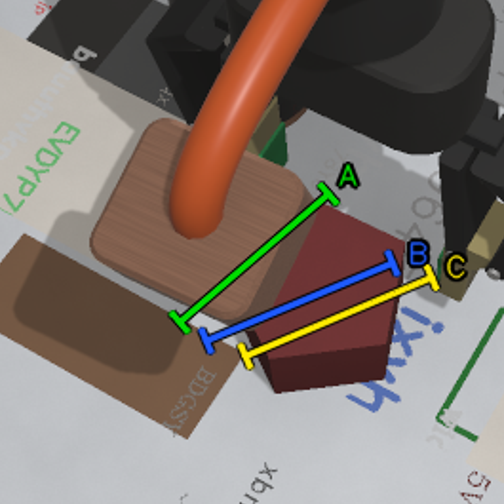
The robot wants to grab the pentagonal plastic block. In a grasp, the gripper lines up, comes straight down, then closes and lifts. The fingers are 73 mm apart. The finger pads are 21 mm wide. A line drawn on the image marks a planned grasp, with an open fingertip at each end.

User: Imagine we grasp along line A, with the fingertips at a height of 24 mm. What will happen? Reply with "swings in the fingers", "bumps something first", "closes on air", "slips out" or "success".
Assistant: success
